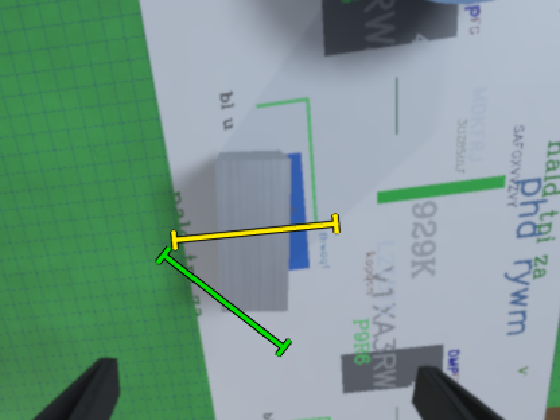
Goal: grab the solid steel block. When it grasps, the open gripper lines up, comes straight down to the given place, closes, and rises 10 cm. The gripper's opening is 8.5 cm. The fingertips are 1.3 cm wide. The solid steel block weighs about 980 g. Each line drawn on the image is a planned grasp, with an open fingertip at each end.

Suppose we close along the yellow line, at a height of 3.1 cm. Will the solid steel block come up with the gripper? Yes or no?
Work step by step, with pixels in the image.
Open fingertips: (174, 240) and (335, 223)
Way in: clear.
The fingers overlap it by 1.7 cm from their tips.
Width at the pads: 3.5 cm
Once gripped, the pads press on it about 5° from head-on.
Weight: about 980 g
Center of mass: (252, 227), 0.1 cm horizontally from the middle of where it's gripped
The pads can hold that.
Answer: Yes
